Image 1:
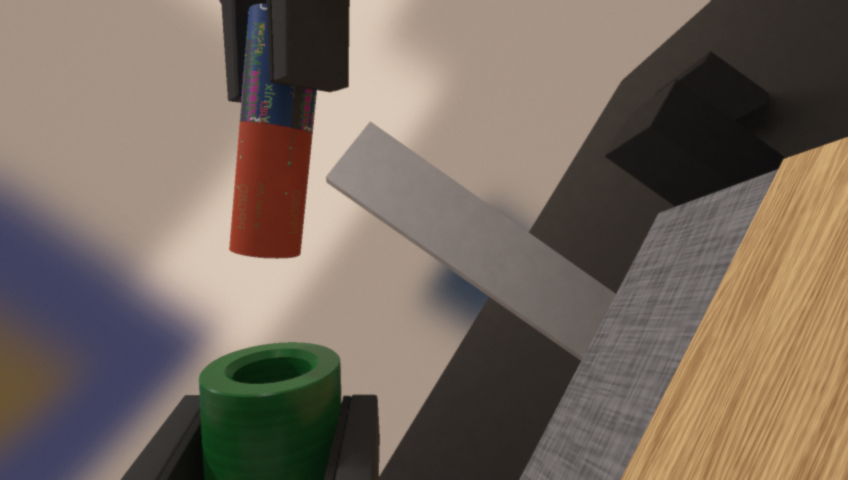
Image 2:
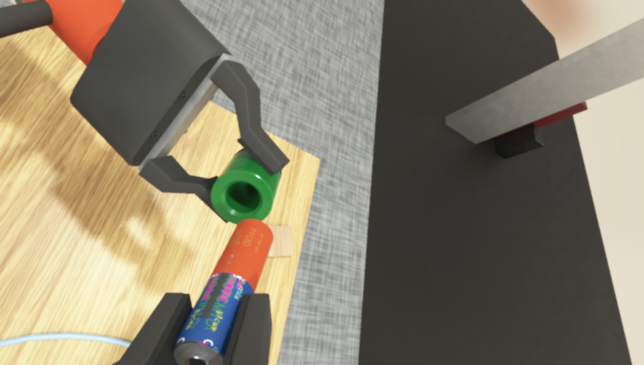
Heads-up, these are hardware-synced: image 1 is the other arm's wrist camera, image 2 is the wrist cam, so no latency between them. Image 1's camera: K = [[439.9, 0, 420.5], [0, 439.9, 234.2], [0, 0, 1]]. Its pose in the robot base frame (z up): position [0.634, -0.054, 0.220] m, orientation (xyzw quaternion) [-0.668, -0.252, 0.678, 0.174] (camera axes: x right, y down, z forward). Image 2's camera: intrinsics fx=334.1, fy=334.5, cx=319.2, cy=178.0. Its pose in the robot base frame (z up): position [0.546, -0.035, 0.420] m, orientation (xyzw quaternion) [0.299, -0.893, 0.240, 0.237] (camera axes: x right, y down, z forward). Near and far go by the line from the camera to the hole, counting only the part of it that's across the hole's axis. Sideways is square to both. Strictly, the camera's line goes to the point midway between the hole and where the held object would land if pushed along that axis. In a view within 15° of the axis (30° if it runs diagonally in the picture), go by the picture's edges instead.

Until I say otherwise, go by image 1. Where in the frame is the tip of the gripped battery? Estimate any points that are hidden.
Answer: (265, 252)
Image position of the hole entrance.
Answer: (272, 364)
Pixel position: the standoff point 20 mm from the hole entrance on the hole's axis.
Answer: (270, 296)
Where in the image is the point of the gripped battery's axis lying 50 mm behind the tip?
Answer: (280, 87)
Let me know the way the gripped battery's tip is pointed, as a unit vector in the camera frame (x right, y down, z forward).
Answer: [-0.13, 0.99, 0.11]
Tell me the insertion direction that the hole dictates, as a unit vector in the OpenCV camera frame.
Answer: [0.00, 0.99, 0.10]
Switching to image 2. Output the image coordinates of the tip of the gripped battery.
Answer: (254, 234)
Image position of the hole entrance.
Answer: (241, 199)
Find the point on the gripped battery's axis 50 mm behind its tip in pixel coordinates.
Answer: (220, 312)
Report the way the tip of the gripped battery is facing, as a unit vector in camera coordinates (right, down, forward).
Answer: [0.11, -0.49, 0.86]
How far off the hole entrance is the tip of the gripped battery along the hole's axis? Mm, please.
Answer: 31 mm
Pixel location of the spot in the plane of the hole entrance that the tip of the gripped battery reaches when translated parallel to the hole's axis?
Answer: (264, 206)
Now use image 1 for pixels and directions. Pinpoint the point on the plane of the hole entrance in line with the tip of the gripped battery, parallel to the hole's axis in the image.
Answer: (269, 348)
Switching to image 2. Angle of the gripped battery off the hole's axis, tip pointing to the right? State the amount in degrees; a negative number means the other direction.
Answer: 3
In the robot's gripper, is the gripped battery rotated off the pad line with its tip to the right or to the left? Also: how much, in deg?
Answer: Right, 5°
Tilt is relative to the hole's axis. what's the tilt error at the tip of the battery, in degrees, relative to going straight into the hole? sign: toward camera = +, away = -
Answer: +7°
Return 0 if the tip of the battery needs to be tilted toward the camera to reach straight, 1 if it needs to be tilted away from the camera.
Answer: 1
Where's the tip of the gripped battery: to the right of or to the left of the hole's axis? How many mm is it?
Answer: Right, 14 mm
